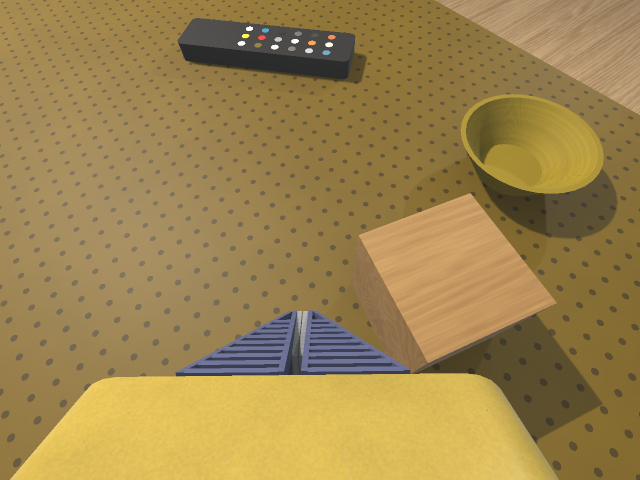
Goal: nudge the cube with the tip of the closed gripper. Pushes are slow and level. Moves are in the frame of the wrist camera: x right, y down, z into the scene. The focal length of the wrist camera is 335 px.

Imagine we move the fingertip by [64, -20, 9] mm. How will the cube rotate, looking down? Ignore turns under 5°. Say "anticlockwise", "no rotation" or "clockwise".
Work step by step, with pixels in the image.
The push goes from [303, 324] to [443, 275].
In the image, it goes mostly right.
The center of mass is at [432, 291]. Projected to the push's height, it's at [447, 272].
The push's line passes through the center of mass.
Pushing right, through the center of mass, slides it with almost no turn.
Answer: no rotation

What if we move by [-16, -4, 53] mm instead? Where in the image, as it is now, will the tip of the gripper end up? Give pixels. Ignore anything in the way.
[280, 294]

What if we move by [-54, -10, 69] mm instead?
[223, 281]
